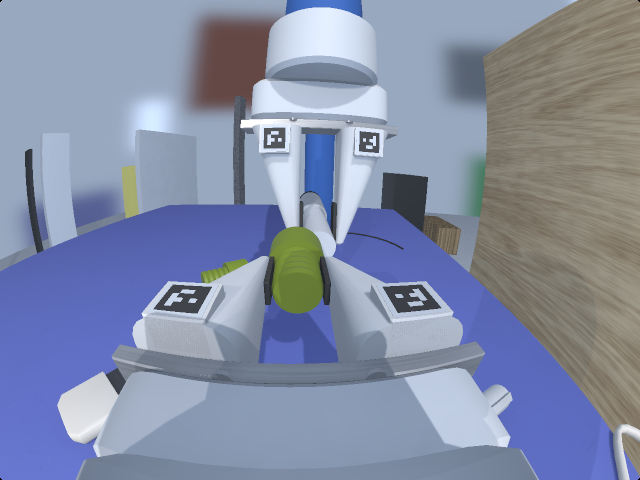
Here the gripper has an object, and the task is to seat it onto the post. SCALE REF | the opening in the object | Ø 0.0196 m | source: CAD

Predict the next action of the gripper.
Shift the object 14 mm right. Then guide it straight on.
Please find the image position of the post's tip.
(319, 247)
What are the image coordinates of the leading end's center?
(296, 250)
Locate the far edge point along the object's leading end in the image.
(299, 272)
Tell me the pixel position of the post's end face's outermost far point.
(320, 261)
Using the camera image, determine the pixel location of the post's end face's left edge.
(303, 248)
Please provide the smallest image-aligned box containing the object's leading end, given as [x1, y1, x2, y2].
[270, 226, 321, 272]
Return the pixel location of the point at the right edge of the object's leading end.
(321, 247)
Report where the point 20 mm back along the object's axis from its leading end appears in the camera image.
(296, 266)
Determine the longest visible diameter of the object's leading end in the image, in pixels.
51
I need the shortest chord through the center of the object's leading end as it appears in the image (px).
46
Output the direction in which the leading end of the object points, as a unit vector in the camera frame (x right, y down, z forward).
[-0.10, -0.36, 0.93]
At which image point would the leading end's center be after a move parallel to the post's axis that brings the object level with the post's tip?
(296, 249)
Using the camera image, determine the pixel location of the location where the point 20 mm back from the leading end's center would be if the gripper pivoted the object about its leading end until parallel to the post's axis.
(296, 266)
